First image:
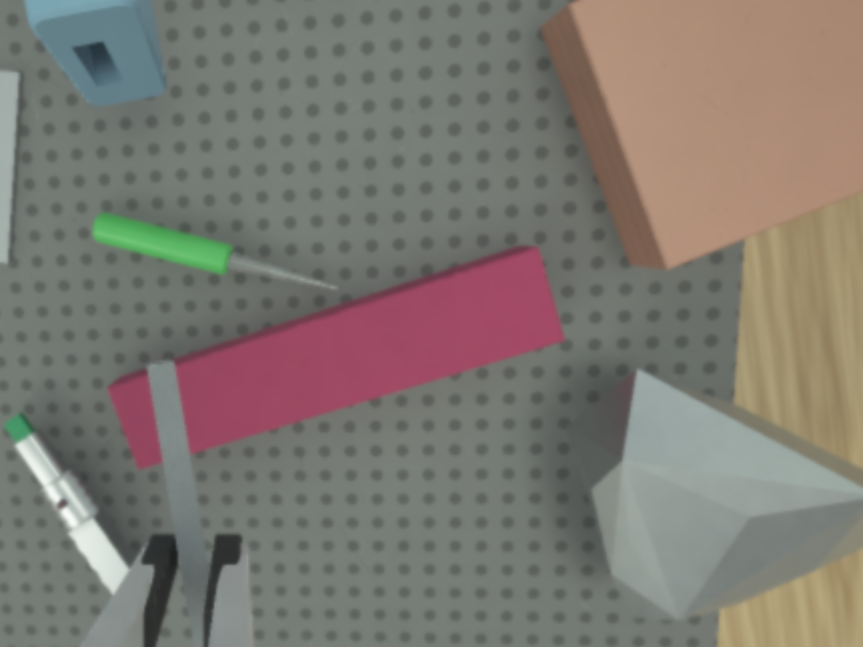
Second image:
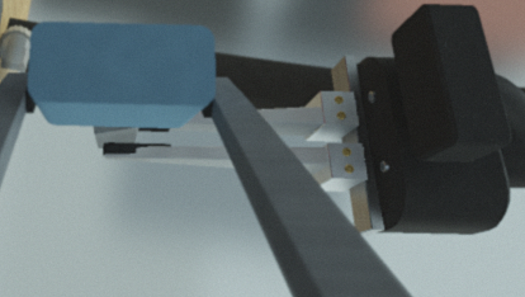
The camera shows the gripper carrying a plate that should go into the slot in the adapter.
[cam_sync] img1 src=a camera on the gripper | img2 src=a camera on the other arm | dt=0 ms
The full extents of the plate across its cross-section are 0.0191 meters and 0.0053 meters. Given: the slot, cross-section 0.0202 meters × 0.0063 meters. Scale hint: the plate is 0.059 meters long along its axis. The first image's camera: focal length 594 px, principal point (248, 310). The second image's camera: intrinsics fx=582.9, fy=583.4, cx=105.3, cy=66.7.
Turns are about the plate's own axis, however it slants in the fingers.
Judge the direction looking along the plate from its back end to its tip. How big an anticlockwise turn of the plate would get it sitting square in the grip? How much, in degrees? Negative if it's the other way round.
10.0
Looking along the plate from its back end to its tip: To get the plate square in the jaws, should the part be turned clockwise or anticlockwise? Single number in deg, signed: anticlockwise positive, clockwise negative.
10.0
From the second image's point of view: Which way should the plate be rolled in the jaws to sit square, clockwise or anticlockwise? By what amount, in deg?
clockwise, 10.0 degrees
